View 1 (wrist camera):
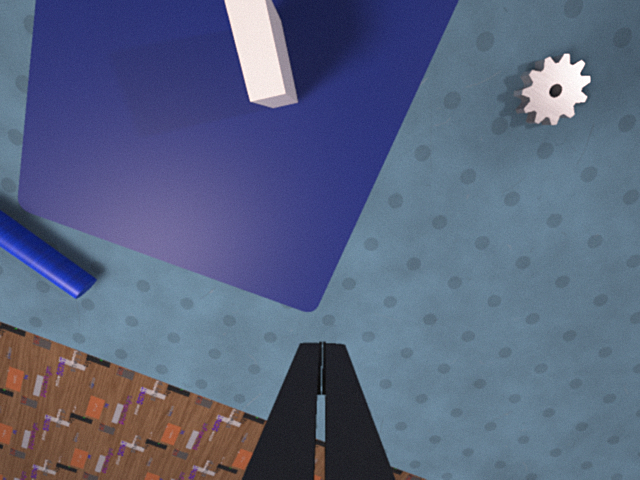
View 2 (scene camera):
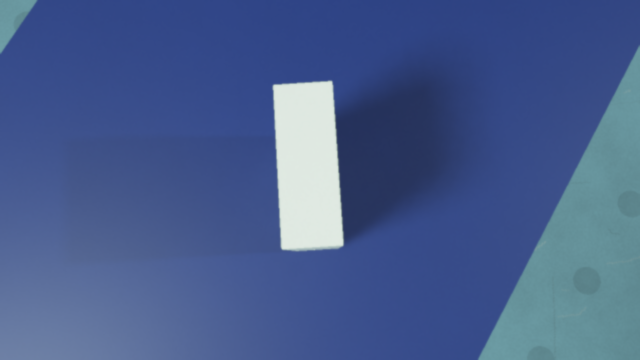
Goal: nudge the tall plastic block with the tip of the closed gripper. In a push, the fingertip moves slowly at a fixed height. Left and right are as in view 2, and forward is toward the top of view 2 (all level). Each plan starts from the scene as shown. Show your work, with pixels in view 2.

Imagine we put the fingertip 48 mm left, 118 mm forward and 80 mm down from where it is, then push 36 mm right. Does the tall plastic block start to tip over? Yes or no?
Center of mass: (311, 180)
Path: (204, 167) to (321, 167)
The push is 62 mm up, and the edge of the base is 9 mm past the center of mass.
Tipping takes table friction over about 0.1, and most tables have more.
Answer: Yes

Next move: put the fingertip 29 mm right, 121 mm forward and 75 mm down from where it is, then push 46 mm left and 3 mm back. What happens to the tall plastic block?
Center of mass: (311, 180)
Path: (458, 155) to (305, 165)
The push is 67 mm up, and the edge of the base is 9 mm past the center of mass.
Tipping takes table friction over about 0.1, and most tables have more.
Answer: It starts to tip over.
